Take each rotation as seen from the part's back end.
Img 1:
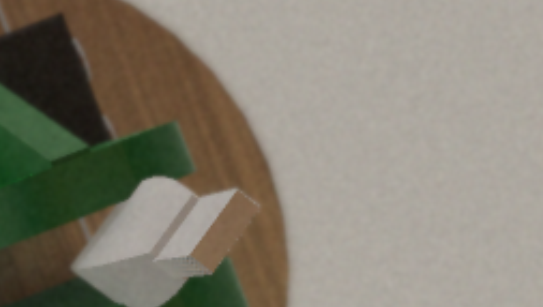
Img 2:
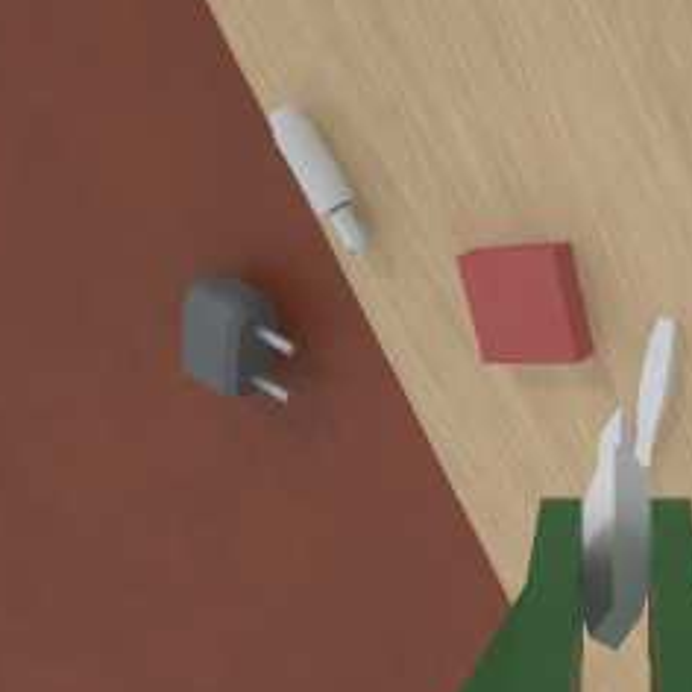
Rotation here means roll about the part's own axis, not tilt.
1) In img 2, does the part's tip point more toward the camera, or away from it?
away

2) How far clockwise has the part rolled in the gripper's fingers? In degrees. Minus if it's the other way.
32

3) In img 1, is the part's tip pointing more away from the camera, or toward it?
toward
